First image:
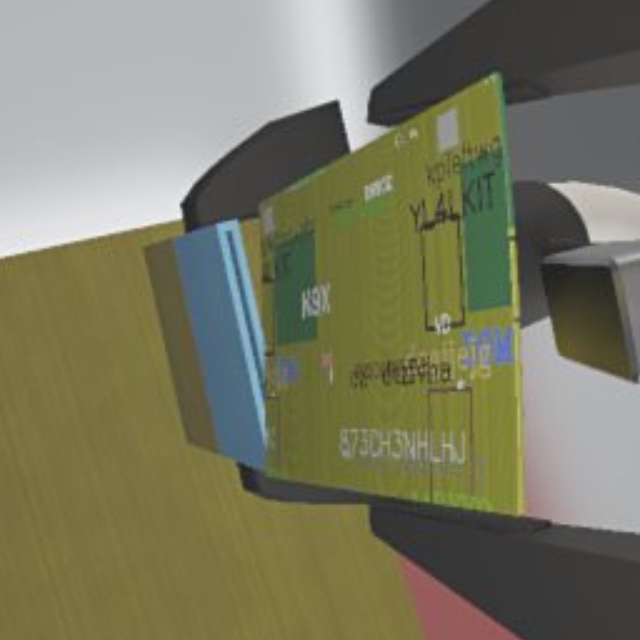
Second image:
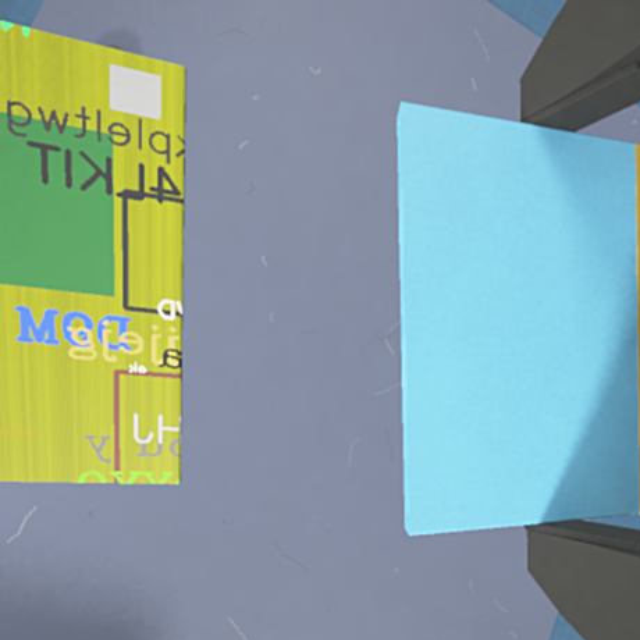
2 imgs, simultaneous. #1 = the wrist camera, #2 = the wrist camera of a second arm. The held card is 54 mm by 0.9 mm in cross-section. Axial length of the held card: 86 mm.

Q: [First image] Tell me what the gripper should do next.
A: Tilt the held card's rear end 5° down in the image, pivoting on its tip. Turn it 13° counterclockwise, as seen from its rear end. Move the held card 2.0 mm down in the image and 8.3 mm away from the camera. Then guide it straight in.
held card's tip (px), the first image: (265, 339)
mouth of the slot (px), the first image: (254, 348)
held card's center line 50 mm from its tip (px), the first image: (381, 316)
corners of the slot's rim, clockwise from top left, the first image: (226, 235), (232, 233), (281, 459), (276, 460)
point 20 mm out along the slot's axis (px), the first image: (288, 350)
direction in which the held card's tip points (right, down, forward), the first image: [-0.27, 0.08, 0.96]
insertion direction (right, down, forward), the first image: [-0.28, 0.00, 0.96]
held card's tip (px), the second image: (182, 289)
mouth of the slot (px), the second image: (403, 322)
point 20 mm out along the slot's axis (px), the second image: (239, 315)
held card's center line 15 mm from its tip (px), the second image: (39, 272)
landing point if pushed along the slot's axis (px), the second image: (396, 301)
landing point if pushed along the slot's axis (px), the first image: (220, 337)
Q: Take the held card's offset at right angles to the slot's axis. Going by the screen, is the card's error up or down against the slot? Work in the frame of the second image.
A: The error is up on the screen.
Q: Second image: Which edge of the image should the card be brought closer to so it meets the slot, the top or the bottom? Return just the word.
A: bottom
